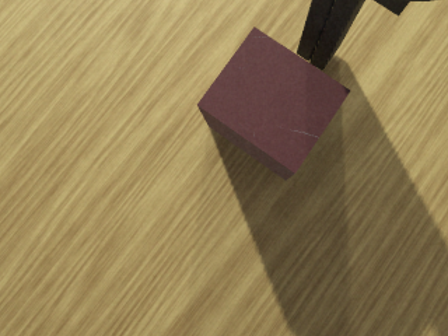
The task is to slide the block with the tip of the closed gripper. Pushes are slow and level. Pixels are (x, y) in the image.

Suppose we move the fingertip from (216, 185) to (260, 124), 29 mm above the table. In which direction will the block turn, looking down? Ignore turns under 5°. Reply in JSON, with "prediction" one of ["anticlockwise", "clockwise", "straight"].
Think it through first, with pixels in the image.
In the image, it goes mostly up.
The center of mass is at (271, 110).
The push's line passes through the center of mass.
Pushing up, through the center of mass, slides it with almost no turn.
Answer: {"prediction": "straight"}
